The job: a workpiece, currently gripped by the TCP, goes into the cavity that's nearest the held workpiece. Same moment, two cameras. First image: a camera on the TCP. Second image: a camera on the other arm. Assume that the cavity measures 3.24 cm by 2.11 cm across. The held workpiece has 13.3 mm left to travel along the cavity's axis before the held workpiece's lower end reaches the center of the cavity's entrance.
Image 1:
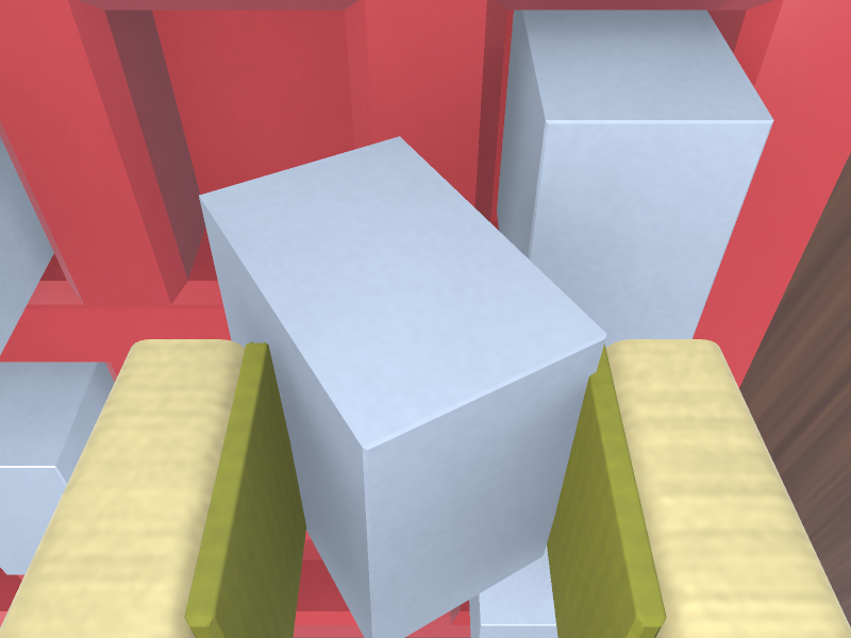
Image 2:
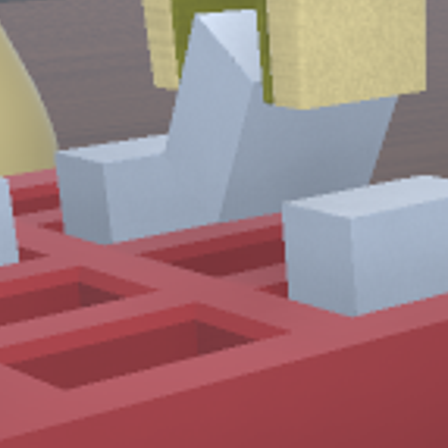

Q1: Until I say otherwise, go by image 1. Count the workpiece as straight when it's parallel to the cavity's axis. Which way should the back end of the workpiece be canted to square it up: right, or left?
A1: It should be canted left.

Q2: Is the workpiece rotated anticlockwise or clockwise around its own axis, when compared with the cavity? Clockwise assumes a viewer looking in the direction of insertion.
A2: Clockwise

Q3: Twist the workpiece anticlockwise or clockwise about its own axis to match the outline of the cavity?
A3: Anticlockwise

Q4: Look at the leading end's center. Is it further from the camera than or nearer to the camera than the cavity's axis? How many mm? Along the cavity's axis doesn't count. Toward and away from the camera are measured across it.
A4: Further, 1 mm

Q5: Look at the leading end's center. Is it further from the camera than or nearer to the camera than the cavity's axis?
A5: Further

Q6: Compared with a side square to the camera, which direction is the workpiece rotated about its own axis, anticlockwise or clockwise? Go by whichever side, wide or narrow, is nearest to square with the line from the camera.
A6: Clockwise

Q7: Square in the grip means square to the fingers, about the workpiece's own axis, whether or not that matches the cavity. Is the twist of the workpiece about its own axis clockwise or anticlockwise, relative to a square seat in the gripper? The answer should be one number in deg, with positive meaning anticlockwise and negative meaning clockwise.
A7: -2

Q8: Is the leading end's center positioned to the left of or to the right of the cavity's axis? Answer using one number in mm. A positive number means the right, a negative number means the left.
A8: 8
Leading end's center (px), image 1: (317, 294)
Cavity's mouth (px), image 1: (251, 176)
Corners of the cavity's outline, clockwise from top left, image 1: (97, 19), (342, 19), (364, 292), (184, 292)
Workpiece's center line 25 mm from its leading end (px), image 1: (464, 499)
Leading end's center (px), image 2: (265, 177)
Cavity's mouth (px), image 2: (264, 246)
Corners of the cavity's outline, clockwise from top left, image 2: (150, 254), (304, 222), (376, 238), (219, 273)
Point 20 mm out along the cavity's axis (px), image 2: (254, 128)
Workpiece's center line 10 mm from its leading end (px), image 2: (279, 127)
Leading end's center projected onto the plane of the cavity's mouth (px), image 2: (272, 257)
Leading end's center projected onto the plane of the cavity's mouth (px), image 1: (329, 207)
